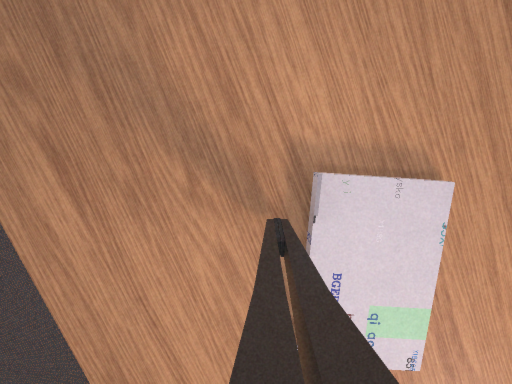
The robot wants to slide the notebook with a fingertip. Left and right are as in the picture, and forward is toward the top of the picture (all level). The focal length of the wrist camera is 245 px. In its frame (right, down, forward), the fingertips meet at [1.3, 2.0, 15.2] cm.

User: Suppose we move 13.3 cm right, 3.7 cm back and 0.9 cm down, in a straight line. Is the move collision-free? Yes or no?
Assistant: No
